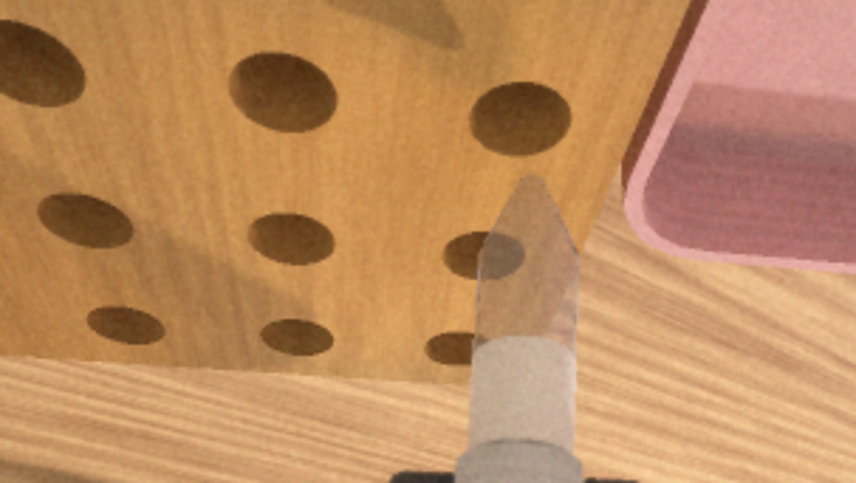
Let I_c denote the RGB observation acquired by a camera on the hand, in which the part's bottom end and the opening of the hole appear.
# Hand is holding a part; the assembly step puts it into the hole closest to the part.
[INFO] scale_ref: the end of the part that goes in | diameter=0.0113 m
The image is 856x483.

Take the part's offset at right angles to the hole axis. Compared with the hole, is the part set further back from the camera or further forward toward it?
Further forward

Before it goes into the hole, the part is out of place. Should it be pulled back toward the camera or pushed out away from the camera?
Pushed out

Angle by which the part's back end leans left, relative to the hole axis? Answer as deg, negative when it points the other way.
4

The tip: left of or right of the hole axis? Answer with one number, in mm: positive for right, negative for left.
1.2

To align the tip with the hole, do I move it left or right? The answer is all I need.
Left

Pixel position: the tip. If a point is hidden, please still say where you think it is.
(532, 181)

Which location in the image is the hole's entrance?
(520, 121)

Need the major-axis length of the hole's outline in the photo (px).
102 px

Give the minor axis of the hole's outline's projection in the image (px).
74 px

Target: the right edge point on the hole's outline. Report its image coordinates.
(571, 118)

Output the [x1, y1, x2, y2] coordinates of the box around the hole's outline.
[469, 81, 571, 156]

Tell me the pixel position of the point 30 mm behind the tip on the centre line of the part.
(521, 420)

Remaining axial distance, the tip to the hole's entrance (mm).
10.7 mm

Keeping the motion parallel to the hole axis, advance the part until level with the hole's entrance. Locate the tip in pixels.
(529, 105)
